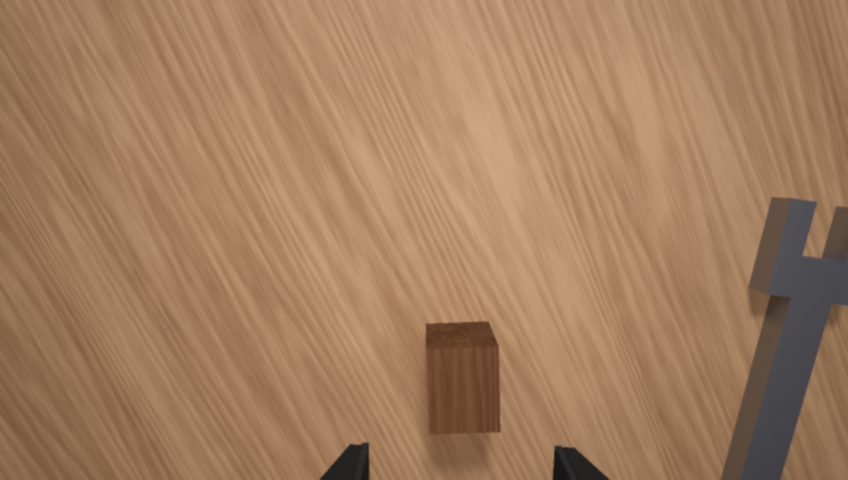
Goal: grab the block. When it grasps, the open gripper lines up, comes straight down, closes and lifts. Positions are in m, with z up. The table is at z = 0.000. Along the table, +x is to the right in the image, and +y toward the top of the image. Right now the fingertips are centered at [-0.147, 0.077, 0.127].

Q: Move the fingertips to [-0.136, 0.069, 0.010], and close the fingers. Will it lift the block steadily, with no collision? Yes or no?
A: Yes

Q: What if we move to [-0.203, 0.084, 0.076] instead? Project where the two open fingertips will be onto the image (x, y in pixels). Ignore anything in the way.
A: [246, 363] and [375, 364]

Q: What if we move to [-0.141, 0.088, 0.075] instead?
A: [401, 353] and [531, 355]

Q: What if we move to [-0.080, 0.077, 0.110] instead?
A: [588, 433] and [751, 435]

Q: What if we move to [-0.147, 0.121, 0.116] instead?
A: [372, 303] and [548, 305]
